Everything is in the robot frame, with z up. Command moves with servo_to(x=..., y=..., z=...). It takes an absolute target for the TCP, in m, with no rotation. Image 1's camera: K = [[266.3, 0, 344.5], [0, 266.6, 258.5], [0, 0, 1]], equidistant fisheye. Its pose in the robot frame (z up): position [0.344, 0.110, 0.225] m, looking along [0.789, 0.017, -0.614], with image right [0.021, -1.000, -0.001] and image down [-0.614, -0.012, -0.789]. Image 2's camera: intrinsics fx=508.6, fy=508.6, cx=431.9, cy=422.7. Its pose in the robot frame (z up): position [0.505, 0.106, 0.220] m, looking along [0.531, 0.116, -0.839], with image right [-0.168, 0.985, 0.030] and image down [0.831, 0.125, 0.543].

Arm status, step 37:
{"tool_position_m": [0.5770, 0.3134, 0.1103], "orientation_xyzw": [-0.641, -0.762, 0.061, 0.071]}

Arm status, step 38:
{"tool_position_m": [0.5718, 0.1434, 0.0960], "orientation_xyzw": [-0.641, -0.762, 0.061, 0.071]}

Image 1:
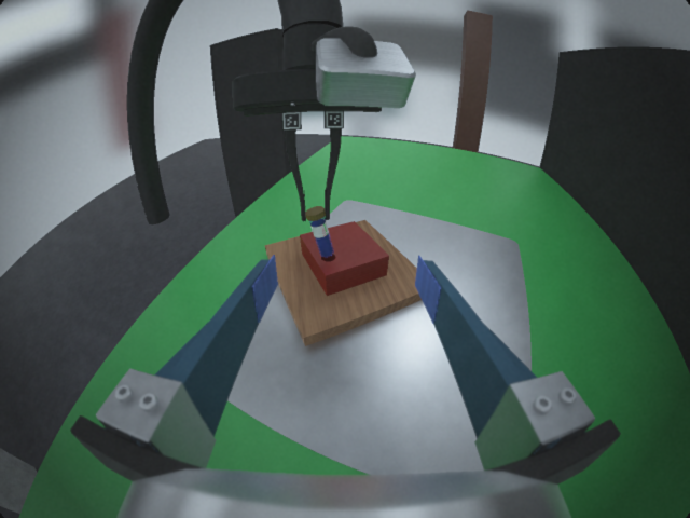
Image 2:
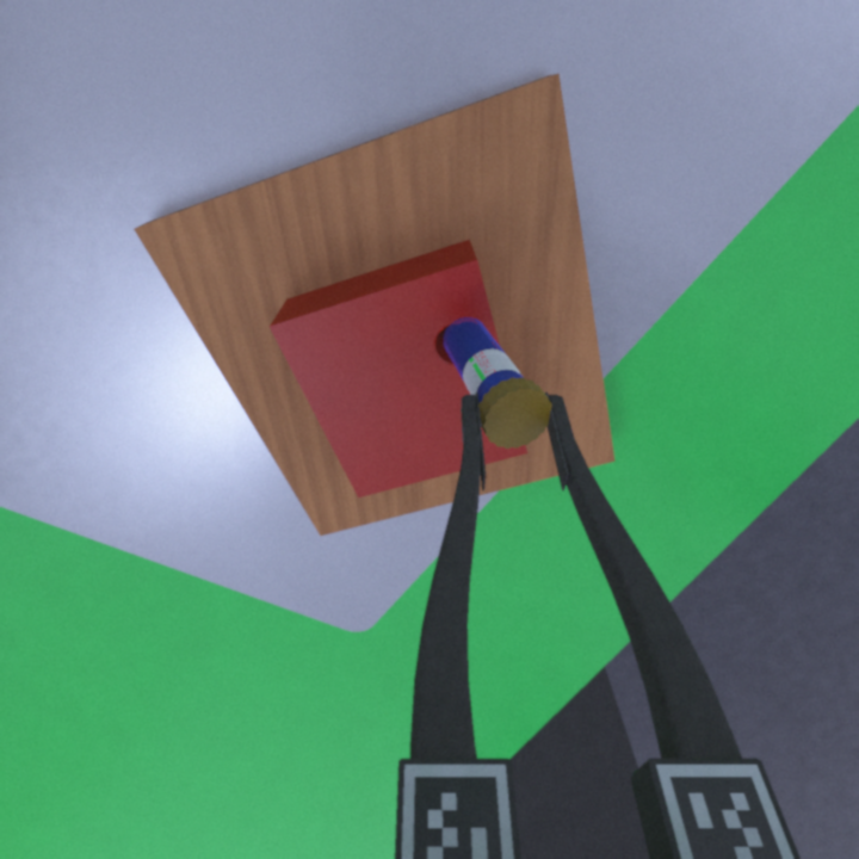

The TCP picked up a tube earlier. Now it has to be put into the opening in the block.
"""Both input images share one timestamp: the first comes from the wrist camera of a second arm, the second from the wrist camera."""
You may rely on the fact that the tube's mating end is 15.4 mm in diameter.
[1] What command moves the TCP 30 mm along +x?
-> servo_to(x=0.6018, y=0.1434, z=0.0960)
